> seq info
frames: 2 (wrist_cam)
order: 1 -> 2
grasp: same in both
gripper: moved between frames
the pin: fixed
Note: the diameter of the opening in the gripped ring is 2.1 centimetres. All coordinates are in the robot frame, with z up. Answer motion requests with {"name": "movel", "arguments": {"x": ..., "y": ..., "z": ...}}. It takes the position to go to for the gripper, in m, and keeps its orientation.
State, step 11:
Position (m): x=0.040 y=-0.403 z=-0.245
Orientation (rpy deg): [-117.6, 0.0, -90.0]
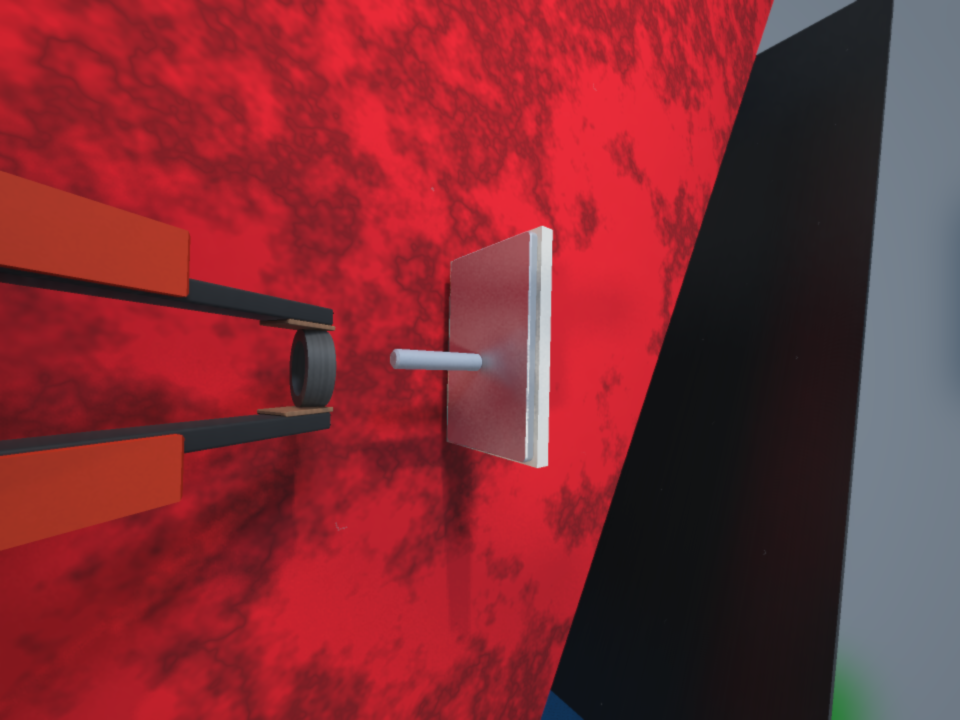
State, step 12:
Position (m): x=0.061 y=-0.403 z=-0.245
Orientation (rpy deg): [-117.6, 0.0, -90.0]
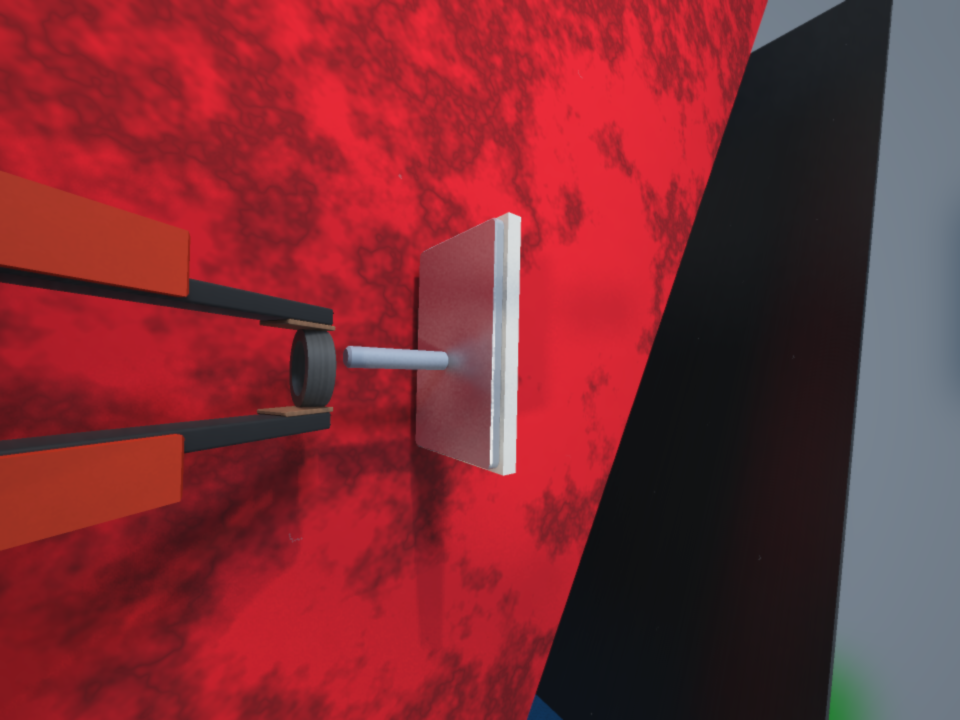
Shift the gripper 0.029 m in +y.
{"name": "movel", "arguments": {"x": 0.061, "y": -0.374, "z": -0.245}}
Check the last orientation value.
[-117.6, 0.0, -90.0]
